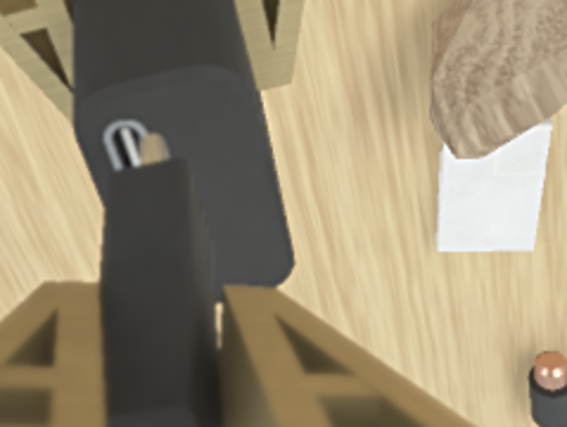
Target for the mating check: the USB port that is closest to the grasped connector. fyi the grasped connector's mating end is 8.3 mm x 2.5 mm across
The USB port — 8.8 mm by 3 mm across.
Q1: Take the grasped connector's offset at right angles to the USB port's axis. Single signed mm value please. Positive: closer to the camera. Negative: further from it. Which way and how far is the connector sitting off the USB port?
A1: 3.8
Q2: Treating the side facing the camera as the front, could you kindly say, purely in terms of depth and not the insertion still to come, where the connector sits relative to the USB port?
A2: In front of it
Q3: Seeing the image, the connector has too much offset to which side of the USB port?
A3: The right
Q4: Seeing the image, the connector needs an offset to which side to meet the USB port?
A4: The left
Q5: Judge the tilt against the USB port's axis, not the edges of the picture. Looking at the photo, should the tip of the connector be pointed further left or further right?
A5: It should be pointed further left.
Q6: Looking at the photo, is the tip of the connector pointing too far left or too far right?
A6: It's pointing too far right.
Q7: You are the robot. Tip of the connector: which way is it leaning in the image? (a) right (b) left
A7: a
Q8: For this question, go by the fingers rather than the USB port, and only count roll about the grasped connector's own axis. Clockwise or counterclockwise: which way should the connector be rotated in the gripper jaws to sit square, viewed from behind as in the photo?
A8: Clockwise
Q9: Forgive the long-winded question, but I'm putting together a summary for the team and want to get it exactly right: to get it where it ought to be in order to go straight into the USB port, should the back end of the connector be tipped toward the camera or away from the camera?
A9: Away
